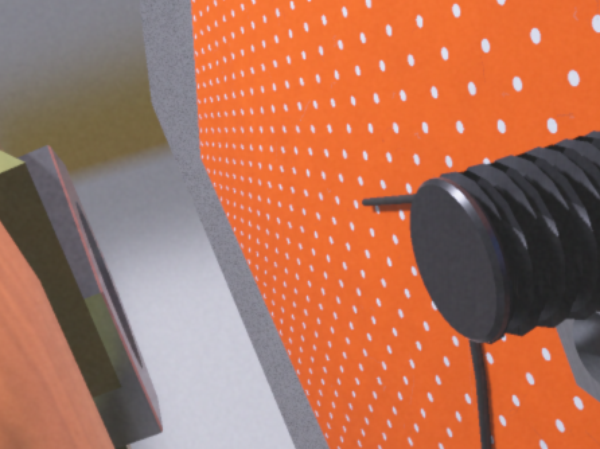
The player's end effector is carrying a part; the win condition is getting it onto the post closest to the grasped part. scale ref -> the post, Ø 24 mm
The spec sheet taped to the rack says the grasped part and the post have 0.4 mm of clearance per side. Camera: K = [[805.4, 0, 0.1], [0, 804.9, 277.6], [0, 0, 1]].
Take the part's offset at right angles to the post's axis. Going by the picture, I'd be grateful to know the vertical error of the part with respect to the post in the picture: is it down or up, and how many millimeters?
Up, 9.5 mm

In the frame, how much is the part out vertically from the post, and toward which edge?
9.5 mm, toward the top edge

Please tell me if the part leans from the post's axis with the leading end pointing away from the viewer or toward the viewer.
Toward

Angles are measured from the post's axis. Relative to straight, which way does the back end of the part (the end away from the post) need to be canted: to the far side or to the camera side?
Camera side

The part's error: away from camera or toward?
Toward the camera.

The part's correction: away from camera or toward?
Away from the camera.

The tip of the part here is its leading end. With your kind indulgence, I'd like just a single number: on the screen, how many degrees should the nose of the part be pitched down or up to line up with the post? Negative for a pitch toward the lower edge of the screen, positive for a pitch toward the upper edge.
-5.3°

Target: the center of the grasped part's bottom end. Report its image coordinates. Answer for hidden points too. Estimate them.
[109, 283]

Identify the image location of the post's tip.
[449, 262]

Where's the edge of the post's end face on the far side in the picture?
[417, 267]

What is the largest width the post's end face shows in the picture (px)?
162 px

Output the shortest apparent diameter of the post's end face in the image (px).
70 px

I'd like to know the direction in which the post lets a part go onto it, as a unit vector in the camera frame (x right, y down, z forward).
[0.96, -0.27, -0.10]

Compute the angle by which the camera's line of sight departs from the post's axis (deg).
67.5 deg

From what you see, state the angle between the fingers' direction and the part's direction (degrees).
90.0 deg

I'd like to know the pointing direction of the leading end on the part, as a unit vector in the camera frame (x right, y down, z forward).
[0.92, -0.37, -0.16]

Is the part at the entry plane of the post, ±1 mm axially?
No

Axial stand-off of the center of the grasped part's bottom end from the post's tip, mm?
44.7 mm

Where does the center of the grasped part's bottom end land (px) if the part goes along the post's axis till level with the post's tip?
[436, 191]
